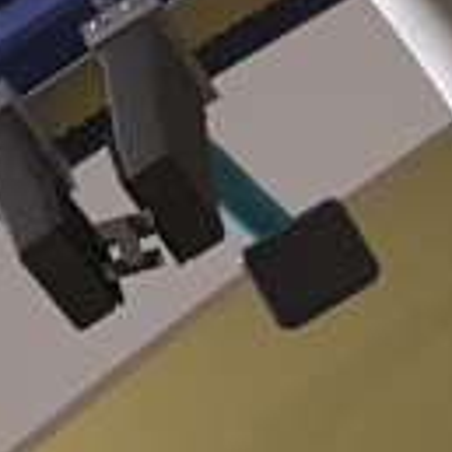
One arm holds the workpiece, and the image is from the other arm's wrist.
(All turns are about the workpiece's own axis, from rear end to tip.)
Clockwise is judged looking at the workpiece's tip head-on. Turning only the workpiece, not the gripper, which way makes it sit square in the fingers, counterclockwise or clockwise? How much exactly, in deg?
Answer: 18° counterclockwise
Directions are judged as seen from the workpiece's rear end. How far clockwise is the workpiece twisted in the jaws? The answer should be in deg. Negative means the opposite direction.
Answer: -18
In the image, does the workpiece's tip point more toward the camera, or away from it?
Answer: Toward
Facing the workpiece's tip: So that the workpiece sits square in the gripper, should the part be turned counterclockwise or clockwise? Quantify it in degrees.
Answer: 18° counterclockwise
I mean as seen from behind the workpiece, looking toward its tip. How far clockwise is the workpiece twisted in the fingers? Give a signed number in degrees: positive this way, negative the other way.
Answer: -18
